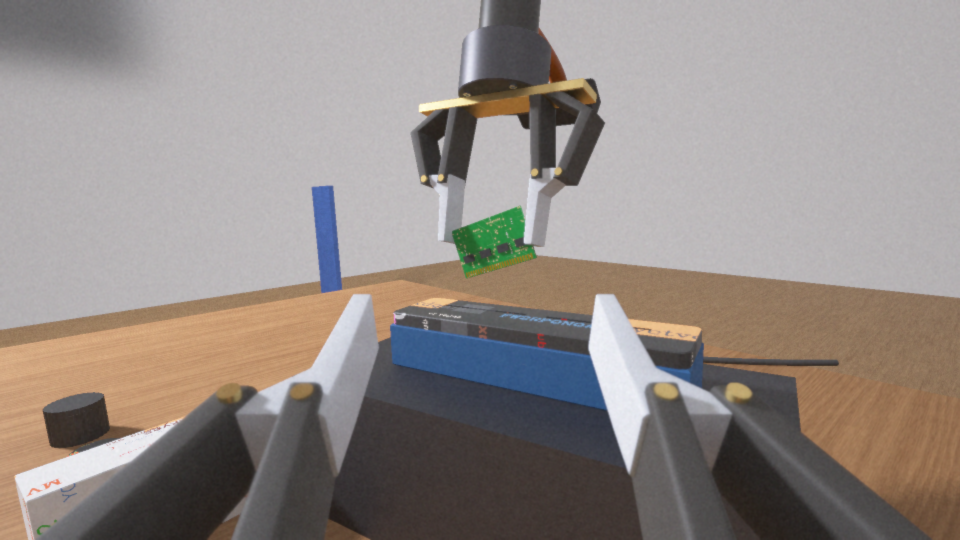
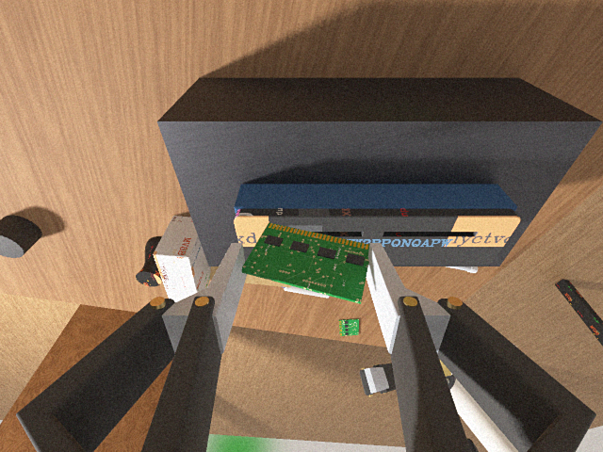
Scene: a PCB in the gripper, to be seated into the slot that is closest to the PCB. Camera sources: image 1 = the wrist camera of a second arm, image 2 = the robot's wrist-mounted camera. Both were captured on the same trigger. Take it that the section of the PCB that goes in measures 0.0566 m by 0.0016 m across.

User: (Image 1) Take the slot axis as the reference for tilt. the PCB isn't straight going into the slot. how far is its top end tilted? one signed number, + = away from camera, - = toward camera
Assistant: +8°
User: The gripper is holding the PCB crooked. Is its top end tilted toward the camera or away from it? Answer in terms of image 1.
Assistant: away
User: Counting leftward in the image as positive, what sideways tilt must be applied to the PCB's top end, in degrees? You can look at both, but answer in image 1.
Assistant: -16°
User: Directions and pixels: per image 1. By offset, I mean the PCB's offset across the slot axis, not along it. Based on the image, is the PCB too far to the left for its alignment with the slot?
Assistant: No
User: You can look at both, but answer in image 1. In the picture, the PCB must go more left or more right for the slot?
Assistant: More left
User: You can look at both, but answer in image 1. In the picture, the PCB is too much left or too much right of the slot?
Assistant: Too much right
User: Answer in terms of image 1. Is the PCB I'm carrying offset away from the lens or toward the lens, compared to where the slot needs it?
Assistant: It's offset away from the lens.
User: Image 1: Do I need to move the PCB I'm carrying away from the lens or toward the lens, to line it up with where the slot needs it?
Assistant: I need to move it toward the lens.
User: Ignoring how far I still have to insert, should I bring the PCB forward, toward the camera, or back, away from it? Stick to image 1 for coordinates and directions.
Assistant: I should bring it forward.
